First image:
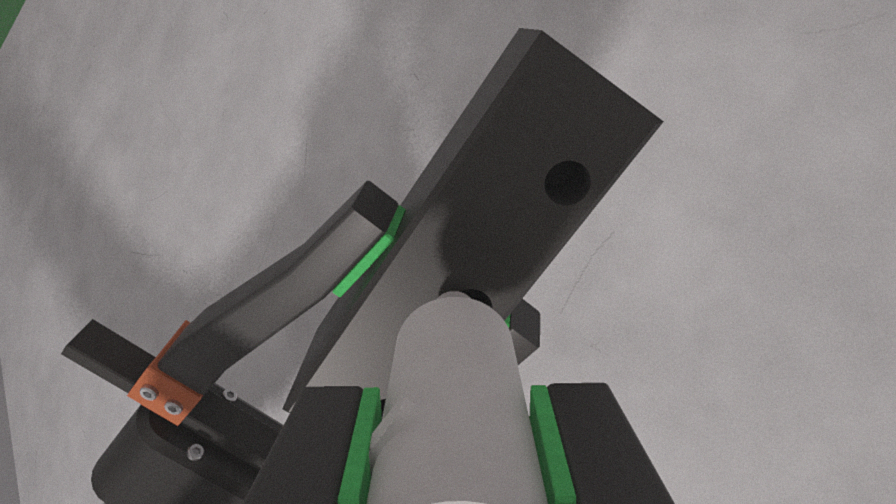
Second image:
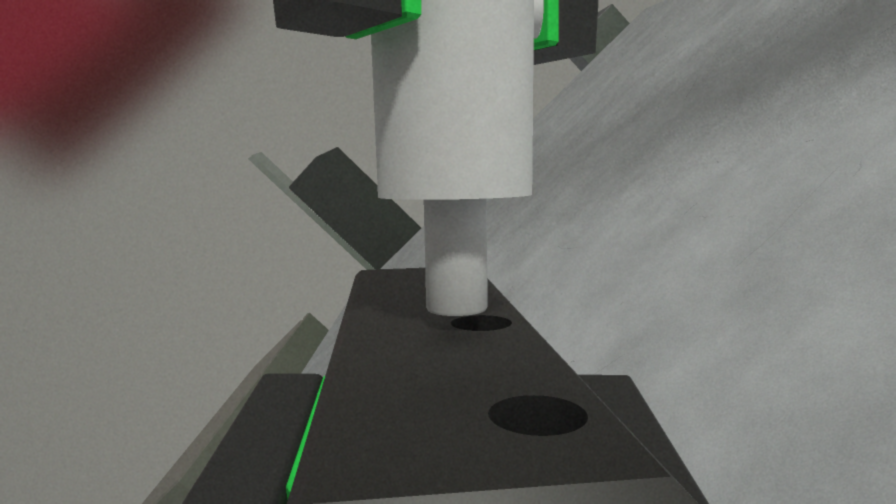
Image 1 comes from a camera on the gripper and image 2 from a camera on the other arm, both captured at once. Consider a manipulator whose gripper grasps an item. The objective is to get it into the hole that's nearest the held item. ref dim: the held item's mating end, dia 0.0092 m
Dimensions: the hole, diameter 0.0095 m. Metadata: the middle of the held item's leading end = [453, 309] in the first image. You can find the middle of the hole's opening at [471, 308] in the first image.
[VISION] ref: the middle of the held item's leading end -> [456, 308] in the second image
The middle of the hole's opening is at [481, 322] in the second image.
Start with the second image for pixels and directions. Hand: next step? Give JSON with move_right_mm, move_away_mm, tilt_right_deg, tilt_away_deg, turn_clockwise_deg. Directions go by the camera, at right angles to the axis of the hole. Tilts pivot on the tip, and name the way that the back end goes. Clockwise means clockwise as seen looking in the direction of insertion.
{"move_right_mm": 3.6, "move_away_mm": 1.8, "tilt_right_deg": 0, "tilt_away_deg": 0, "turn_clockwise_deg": 0}
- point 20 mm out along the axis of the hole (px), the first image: [474, 355]
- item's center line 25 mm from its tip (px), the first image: [454, 372]
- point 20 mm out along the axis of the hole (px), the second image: [479, 192]
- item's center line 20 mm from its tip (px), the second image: [454, 174]
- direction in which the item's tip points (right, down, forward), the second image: [0.02, 0.99, 0.14]
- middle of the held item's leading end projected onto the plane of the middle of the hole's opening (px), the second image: [457, 326]
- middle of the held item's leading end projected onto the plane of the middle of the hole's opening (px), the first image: [453, 304]
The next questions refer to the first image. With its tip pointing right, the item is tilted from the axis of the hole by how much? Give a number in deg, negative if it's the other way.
0
